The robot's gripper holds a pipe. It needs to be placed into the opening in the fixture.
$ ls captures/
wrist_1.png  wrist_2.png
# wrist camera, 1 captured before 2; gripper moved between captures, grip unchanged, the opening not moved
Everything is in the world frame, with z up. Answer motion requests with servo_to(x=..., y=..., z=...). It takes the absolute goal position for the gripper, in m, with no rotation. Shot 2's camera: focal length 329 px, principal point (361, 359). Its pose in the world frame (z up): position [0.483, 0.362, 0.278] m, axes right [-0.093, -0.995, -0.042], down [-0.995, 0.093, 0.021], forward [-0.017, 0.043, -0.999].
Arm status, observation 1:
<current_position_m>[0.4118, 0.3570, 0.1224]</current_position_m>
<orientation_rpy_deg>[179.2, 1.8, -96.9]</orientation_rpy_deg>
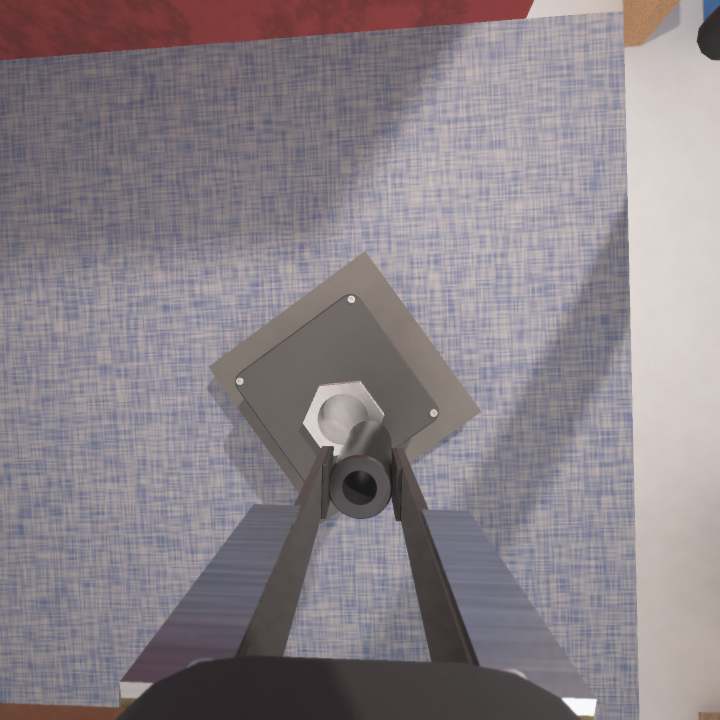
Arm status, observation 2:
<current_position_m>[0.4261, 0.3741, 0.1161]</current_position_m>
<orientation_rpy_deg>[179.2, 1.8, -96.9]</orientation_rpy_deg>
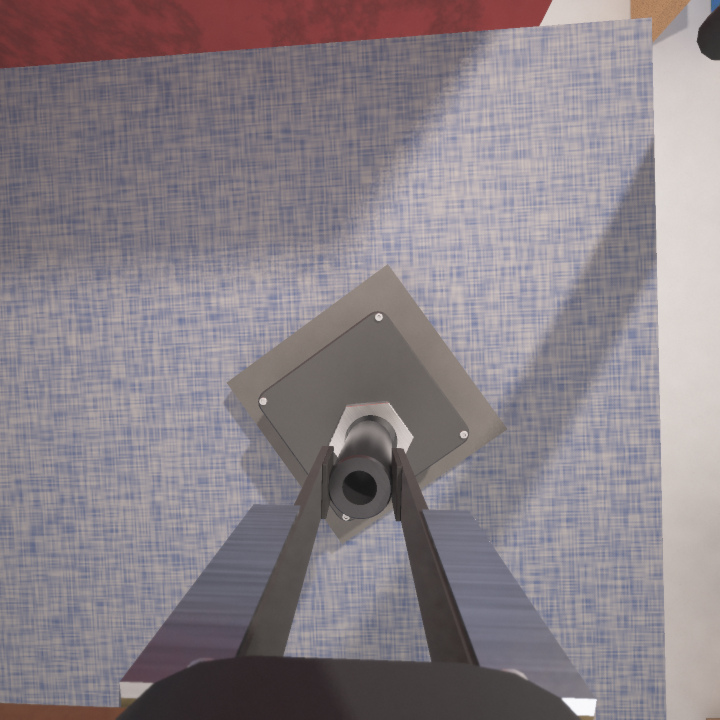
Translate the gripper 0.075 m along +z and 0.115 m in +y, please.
servo_to(x=0.4261, y=0.4891, z=0.1911)
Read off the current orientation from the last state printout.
[179.2, 1.8, -96.9]
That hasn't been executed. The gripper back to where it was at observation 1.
servo_to(x=0.4118, y=0.3570, z=0.1224)
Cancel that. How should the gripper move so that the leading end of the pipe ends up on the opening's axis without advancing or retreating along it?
servo_to(x=0.4264, y=0.3731, z=0.1161)
